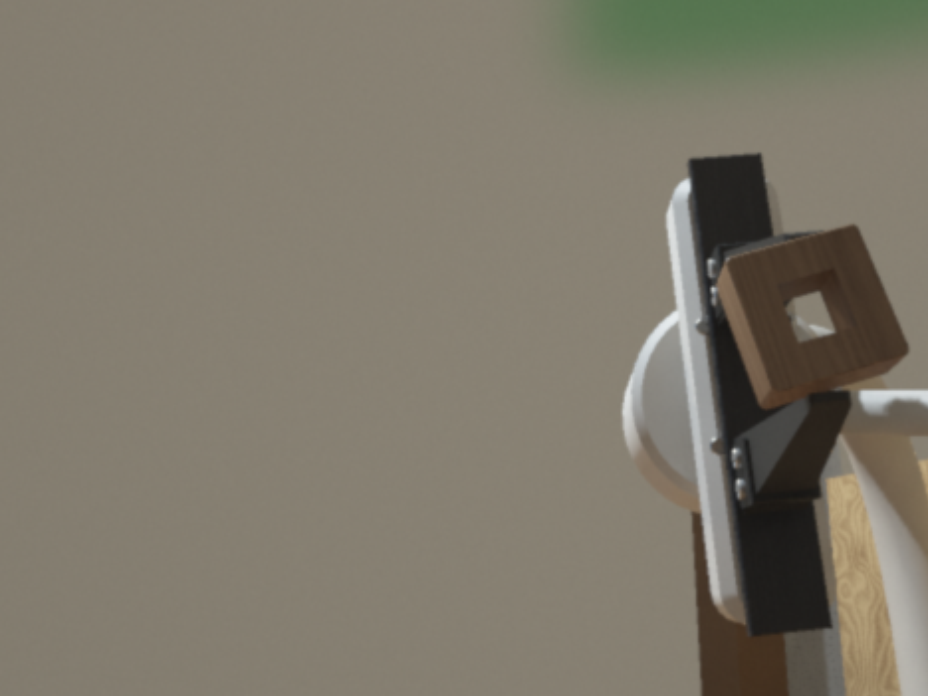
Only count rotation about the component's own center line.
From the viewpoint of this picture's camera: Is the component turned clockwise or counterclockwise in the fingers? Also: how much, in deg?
11° counterclockwise
